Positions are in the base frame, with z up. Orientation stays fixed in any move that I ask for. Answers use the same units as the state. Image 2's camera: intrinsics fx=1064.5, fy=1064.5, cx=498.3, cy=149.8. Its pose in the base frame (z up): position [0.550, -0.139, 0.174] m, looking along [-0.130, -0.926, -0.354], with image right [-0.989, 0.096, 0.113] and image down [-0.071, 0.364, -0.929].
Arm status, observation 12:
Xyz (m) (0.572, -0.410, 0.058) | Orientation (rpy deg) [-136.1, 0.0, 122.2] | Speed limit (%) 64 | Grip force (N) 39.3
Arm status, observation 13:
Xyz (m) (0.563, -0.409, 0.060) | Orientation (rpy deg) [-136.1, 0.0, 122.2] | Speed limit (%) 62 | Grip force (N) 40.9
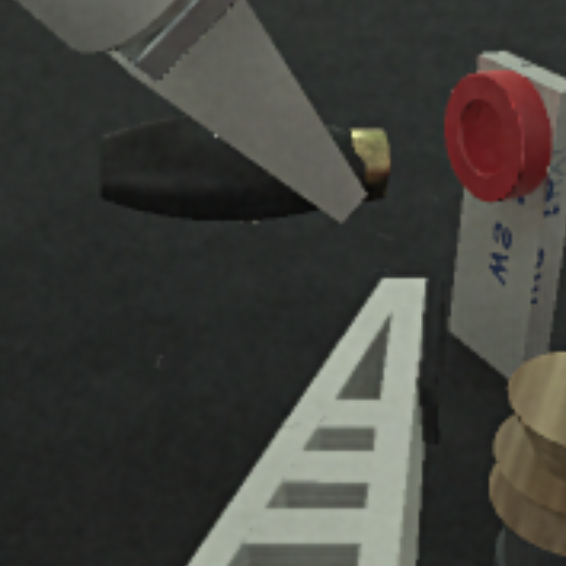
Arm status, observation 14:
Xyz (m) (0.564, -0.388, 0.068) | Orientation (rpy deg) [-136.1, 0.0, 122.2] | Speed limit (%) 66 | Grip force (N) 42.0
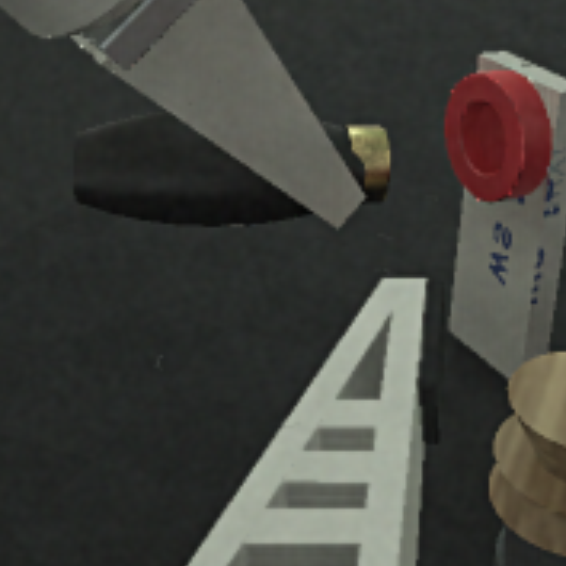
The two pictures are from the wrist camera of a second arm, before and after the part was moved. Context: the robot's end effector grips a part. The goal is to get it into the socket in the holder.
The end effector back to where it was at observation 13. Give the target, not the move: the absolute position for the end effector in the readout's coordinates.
(0.563, -0.409, 0.060)
